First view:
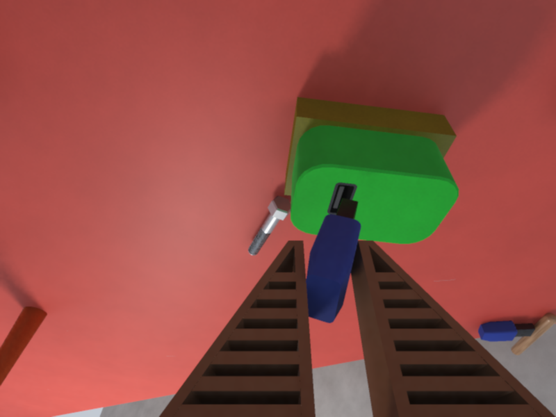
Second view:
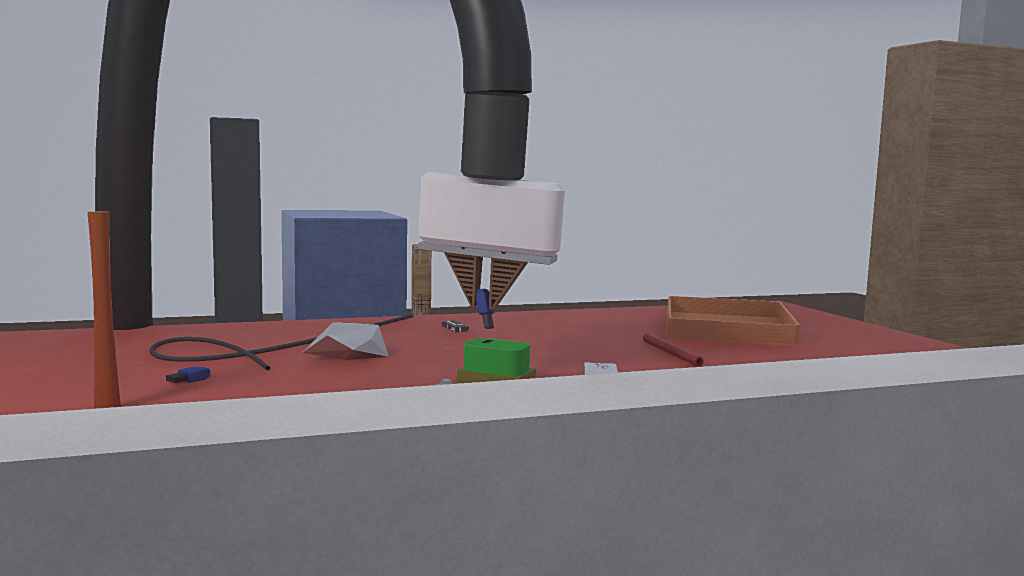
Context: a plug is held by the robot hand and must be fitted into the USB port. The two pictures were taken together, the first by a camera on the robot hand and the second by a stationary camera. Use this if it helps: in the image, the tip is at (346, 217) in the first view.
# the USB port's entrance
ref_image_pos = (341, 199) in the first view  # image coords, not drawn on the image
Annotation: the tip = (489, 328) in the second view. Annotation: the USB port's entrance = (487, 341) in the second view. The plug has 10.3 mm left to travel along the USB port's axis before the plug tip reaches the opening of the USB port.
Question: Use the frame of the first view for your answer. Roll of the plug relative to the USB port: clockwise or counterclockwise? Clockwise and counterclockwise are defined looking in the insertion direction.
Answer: counterclockwise

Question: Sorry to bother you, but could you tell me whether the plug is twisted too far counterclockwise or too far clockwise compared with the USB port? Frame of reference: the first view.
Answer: Counterclockwise
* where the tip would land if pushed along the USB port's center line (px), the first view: (343, 192)
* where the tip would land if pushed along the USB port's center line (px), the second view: (489, 340)
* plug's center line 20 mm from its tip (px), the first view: (332, 261)
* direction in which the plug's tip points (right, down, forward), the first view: [0.34, -0.50, 0.80]
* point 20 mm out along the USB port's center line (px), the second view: (488, 317)
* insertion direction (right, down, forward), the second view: [-0.03, 0.99, 0.15]
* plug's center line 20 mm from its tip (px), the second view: (485, 304)

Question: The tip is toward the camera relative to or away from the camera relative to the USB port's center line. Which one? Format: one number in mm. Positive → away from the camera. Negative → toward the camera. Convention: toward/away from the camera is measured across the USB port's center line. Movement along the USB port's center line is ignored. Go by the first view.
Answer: -3.1

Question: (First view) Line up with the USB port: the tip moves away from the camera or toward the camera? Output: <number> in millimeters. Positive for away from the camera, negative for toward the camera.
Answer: 3.1

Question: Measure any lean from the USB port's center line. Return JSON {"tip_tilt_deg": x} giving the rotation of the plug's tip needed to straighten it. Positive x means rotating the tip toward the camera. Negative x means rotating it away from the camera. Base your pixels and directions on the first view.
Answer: {"tip_tilt_deg": 16.8}

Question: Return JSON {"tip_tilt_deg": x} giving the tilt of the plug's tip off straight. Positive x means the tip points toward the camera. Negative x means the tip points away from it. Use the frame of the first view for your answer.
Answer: {"tip_tilt_deg": -16.8}
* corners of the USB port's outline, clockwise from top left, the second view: (481, 342), (487, 339), (493, 340), (487, 343)

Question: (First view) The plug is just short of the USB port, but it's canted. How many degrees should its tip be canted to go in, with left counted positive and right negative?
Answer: +13.2°

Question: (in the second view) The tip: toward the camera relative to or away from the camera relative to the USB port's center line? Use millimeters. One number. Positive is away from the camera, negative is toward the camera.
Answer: 3.0
